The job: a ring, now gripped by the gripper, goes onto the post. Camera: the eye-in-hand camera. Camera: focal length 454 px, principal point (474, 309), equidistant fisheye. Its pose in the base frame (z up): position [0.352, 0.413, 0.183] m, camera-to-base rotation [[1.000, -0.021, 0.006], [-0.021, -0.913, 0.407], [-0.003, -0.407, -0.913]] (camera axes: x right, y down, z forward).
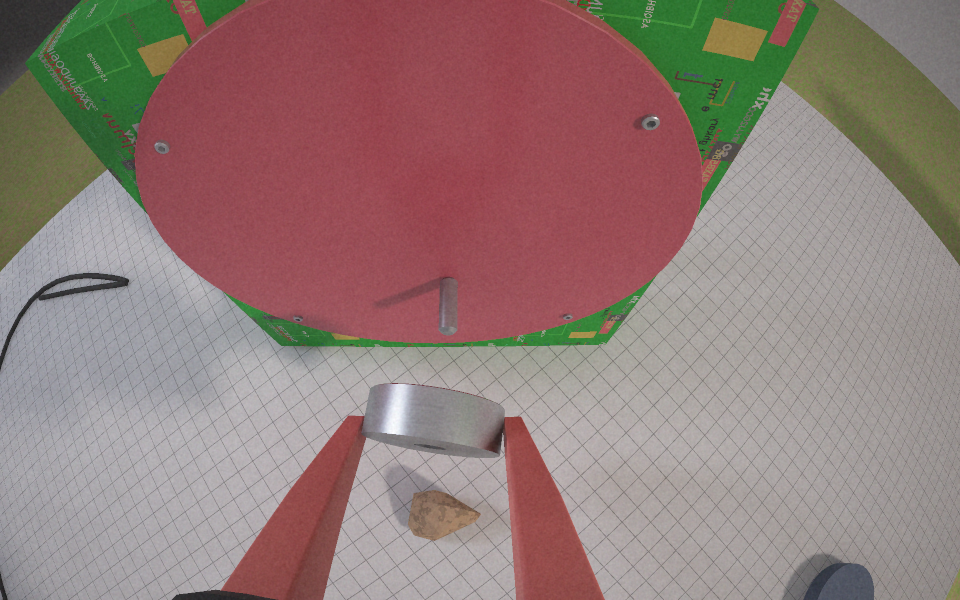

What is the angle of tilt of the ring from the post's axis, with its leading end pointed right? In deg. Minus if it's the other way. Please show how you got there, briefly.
Leading end at (437, 402)
10 mm back along its center line: (432, 433)
If it were straight, that would be at (436, 433)
The difference has a component of 4.4 px left
At about 3.21 px/mm, that's 4.4 / 3.21 = 1.4 mm
Its rear end leans asin(1.4 / 10) = 8° that way, so its leading end points right
So: 8
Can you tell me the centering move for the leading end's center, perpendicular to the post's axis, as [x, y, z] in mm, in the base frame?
[3.3, 0.0, 3.8]
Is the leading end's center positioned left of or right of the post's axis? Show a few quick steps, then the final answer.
Leading end at (437, 402), post at (447, 333)
Gap along the axis ≈ 22.0 mm
Pushed straight on, it lands at (438, 337)
Its miss has a component of 9.3 px left
Scale that way ≈ 3.05 px/mm
Offset = 9.3 / 3.05 = 3.0 mm
So: Left
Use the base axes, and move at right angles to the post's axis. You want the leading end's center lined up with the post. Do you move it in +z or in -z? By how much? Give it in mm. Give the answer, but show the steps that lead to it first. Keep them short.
Move right ≈ 3.0 mm, along [1.00, -0.01, -0.08]
Move away from the camera ≈ -4.1 mm, along [-0.08, 0.00, -1.00]
z: 3.0 × -0.08 + -4.1 × -1.0 = 3.9 mm
So: +z, 3.9 mm
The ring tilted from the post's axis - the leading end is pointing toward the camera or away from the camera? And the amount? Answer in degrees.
Toward, 1°
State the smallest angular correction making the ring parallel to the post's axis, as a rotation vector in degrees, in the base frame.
[0, 0, 8]
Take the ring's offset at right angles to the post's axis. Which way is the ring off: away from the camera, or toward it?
away
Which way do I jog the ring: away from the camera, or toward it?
toward
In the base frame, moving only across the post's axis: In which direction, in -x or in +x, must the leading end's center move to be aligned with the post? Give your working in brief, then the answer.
Move right ≈ 3.0 mm, along [1.00, -0.01, -0.08]
Move away from the camera ≈ -4.1 mm, along [-0.08, 0.00, -1.00]
x: 3.0 × 1.0 + -4.1 × -0.08 = 3.3 mm
So: +x
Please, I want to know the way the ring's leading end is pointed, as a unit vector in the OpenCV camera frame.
[0.13, -0.91, 0.40]
